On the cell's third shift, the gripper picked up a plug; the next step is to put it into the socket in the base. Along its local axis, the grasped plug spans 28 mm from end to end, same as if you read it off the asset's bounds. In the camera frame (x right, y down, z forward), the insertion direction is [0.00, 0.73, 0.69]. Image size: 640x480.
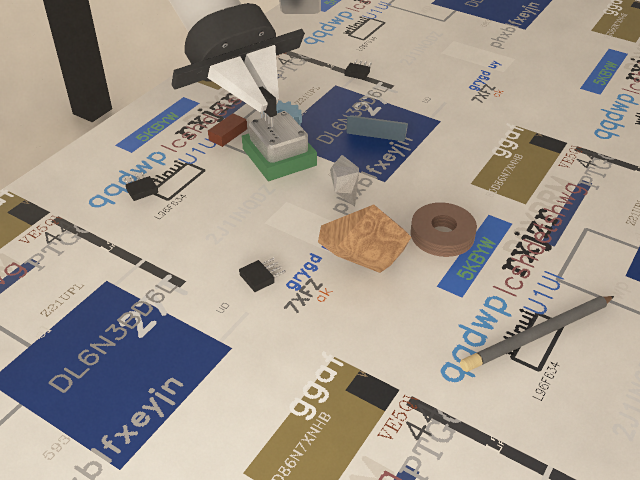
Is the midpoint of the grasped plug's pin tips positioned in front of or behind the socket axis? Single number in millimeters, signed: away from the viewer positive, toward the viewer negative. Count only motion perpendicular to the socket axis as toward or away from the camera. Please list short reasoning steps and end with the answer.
Tip at (267, 121), socket at (272, 132)
Gap along the axis ≈ 4.8 mm
Pushed straight in, it lands at (267, 126)
Its miss has a component of 6.1 px away from the viewer
Scale that way ≈ 0.69 px/mm
Offset = 6.1 / 0.69 = 8.8 mm
Answer: 8.8
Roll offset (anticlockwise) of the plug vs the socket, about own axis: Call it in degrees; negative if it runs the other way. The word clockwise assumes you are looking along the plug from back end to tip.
6
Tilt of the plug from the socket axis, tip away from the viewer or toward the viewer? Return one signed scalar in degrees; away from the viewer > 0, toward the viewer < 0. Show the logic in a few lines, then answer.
Tip at (267, 121)
20 mm back along its center line: (266, 101)
If it were straight, that would be at (266, 101)
The difference has a component of 0.0 px away from the viewer
At about 0.67 px/mm, that's 0.0 / 0.67 = 0.0 mm
Its back end leans asin(0.0 / 20) = 0° that way
Answer: 0
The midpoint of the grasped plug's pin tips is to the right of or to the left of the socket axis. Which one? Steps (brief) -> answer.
Tip at (267, 121), socket at (272, 132)
Gap along the axis ≈ 4.8 mm
Pushed straight in, it lands at (267, 126)
Its miss has a component of 4.7 px to the left
Scale that way ≈ 1.2 px/mm
Offset = 4.7 / 1.2 = 3.9 mm
Answer: left
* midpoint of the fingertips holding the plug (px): (269, 106)
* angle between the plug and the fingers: 64°
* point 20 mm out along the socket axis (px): (271, 112)
